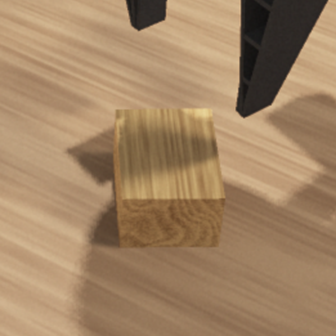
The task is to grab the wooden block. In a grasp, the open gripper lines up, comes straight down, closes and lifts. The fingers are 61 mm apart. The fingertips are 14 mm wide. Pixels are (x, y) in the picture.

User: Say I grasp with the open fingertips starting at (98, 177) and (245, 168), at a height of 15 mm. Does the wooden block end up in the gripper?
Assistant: Yes.
